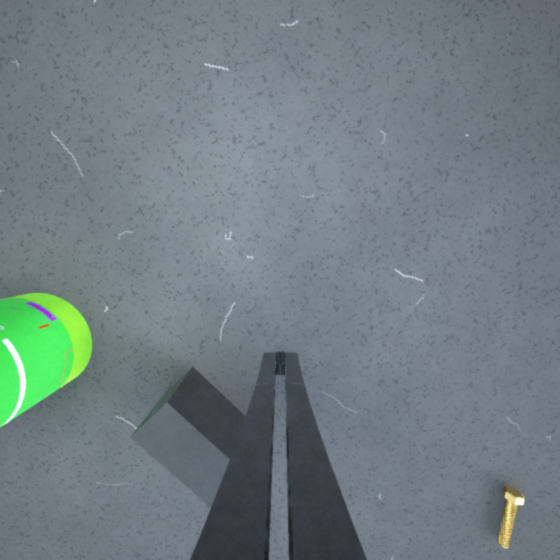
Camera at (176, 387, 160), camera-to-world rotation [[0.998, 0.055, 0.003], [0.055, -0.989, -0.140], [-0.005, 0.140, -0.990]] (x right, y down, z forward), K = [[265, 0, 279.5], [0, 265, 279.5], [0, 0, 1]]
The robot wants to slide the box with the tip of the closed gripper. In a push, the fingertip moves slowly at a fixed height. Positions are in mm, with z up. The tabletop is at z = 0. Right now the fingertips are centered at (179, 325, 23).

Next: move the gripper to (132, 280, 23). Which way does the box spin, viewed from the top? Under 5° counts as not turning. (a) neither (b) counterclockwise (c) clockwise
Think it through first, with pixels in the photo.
The push goes from (280, 356) to (193, 427).
In the photo, it goes mostly left.
The center of mass is at (206, 435). Projected to the push's height, it's at (204, 440).
The push's line passes above the center of mass.
Pushing left, above the center of mass, turns it counterclockwise.
Answer: b
